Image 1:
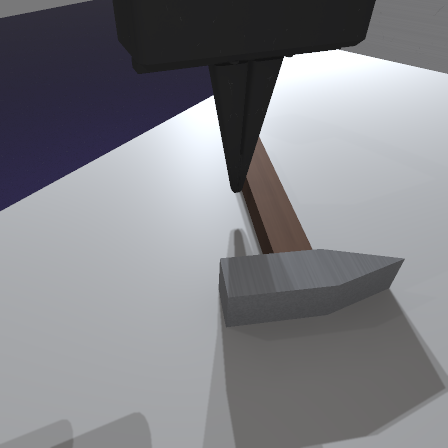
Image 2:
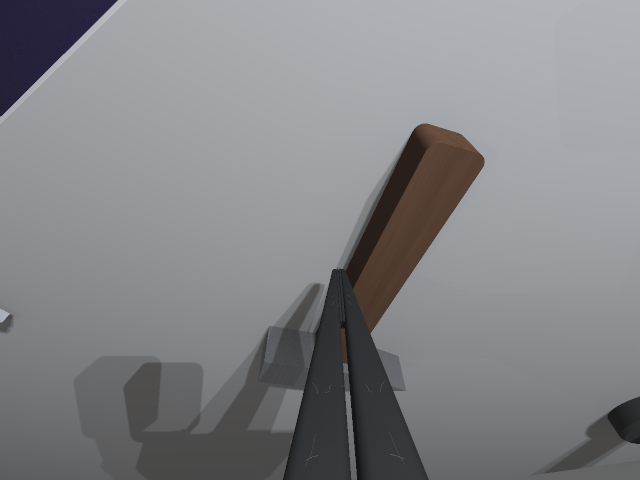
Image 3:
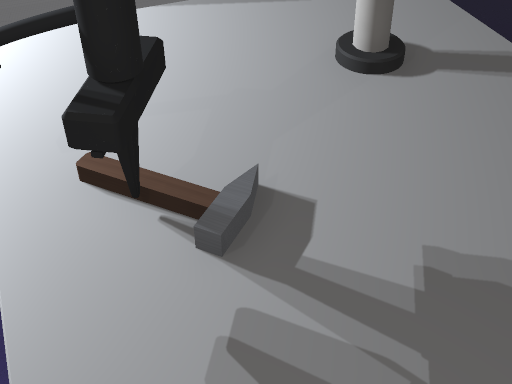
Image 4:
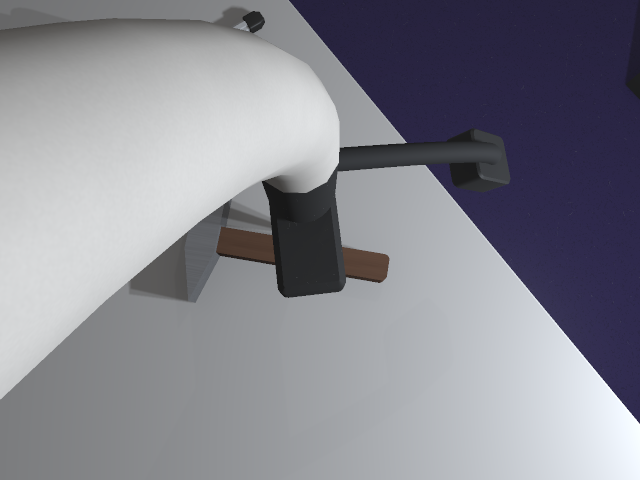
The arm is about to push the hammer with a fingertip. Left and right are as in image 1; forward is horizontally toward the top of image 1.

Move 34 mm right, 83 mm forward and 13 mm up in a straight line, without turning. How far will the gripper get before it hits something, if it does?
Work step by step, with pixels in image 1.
Path of the gripper's tip: (236, 190) to (272, 124)
Height above the table: 15 mm to 27 mm
After 9 mm, a finger hits the hammer at (247, 178).
Answer: About 9 mm
